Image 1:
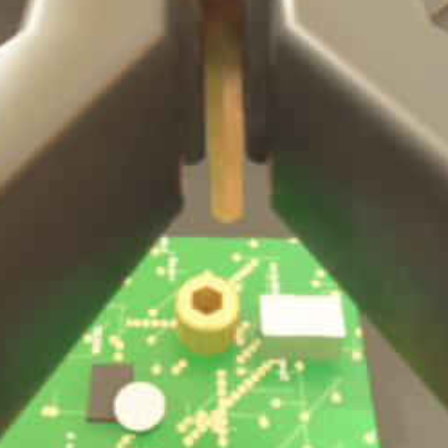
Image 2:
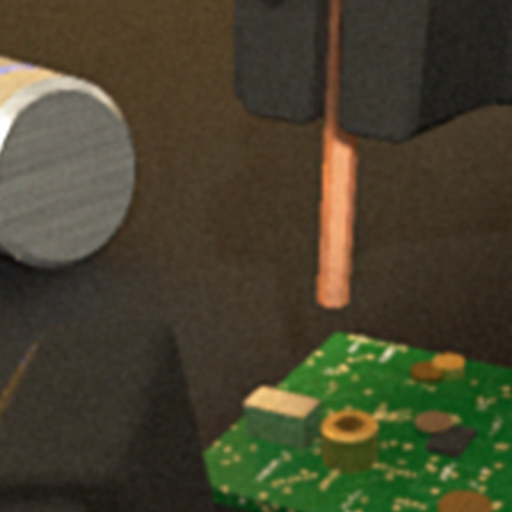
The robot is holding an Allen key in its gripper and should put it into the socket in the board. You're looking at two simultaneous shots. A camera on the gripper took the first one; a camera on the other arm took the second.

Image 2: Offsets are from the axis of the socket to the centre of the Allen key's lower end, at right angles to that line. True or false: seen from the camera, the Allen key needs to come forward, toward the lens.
True
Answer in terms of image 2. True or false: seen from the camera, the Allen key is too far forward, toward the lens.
False
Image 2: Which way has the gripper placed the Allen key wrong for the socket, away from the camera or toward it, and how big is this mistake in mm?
Away from the camera, 1.4 mm.
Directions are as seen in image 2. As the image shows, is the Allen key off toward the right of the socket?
No
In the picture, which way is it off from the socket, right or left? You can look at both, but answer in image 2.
left
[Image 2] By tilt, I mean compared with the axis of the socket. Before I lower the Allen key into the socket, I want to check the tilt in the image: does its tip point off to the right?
No
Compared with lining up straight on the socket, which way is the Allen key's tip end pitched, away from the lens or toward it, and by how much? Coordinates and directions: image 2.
Toward the lens, 4°
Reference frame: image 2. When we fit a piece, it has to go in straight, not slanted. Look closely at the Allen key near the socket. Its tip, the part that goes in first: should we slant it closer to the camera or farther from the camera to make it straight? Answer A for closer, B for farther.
B
